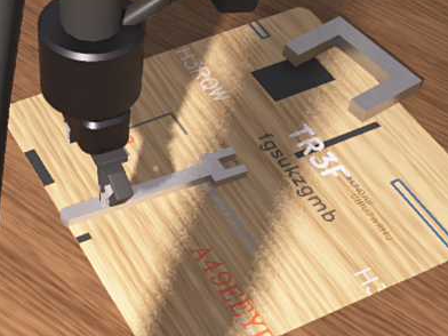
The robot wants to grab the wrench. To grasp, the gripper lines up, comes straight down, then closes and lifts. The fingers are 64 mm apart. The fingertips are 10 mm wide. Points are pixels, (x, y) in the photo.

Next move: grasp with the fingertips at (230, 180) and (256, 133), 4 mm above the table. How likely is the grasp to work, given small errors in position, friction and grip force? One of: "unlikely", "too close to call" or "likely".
unlikely
